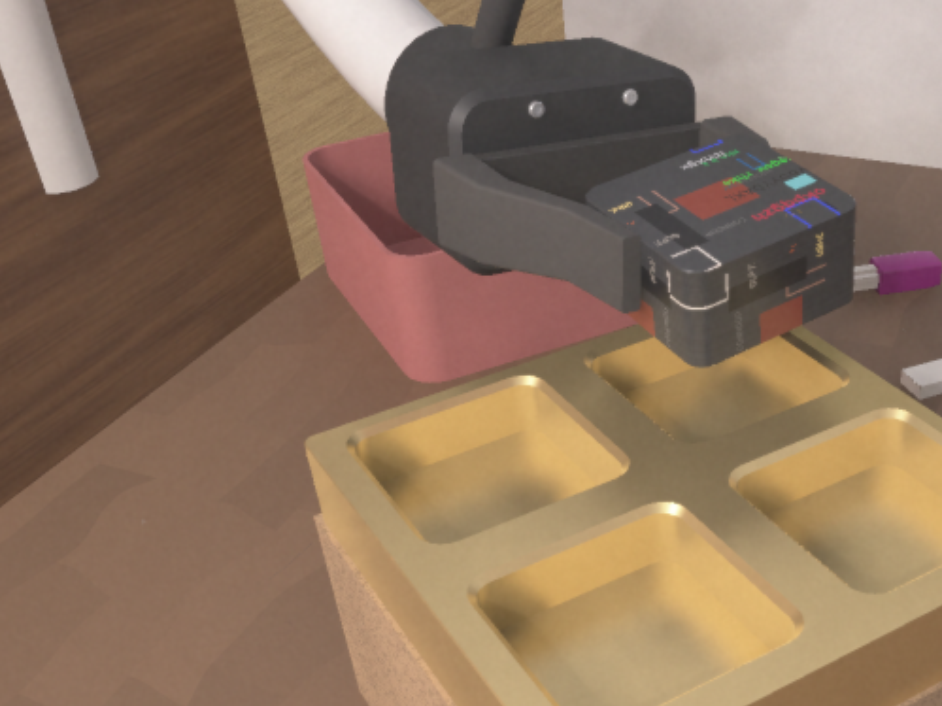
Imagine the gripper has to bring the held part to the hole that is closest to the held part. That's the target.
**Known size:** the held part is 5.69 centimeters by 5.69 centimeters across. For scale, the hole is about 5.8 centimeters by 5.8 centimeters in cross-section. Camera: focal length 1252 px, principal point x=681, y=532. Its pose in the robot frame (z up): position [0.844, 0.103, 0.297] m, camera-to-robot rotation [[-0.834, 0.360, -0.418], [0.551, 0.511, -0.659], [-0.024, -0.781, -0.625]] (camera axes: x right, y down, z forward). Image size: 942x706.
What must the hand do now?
Swing the held part's back end 2° right and 5° away from the camera, pivoting on its lower end. Shift the held part 2.6 mm left and 5.5 mm toward the camera. Then slide it straight in.
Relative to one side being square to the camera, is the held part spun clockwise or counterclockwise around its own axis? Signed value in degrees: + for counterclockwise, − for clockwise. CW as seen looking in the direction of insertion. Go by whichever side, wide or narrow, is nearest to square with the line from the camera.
33
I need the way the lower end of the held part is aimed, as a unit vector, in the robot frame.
[-0.09, -0.05, -1.00]
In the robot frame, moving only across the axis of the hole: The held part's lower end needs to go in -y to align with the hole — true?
no
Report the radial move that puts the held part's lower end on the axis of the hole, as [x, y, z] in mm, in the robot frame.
[5.3, 3.1, 0.0]
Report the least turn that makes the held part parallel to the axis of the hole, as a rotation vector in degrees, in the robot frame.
[3, -5, 0]
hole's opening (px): x=715, y=367
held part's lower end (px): x=723, y=291
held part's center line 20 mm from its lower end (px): x=720, y=231
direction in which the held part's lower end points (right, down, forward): [0.07, 0.72, 0.69]
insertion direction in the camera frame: [0.02, 0.78, 0.62]
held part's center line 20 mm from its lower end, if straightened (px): x=723, y=228
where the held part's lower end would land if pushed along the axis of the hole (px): x=723, y=357
